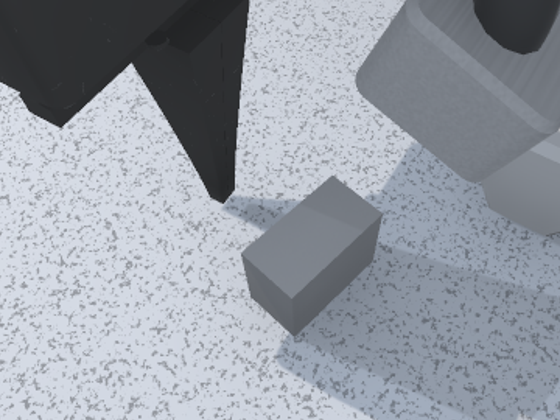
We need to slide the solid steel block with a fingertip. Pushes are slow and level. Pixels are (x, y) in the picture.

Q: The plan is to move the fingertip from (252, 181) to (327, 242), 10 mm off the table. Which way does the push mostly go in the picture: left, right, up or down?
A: right

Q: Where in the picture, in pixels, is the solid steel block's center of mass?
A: (313, 257)

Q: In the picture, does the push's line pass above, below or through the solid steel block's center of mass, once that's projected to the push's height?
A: Above it

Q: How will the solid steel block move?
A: It slides, and turns clockwise by about 30° (seen from above).
